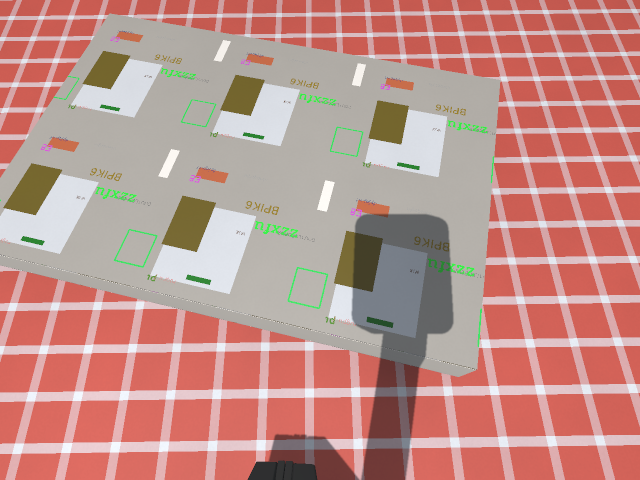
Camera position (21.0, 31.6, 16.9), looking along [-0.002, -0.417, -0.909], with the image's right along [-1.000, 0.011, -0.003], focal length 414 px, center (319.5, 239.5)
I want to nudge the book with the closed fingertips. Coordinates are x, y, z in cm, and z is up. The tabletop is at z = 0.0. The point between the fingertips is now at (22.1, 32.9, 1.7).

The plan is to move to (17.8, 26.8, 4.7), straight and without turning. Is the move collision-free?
Yes
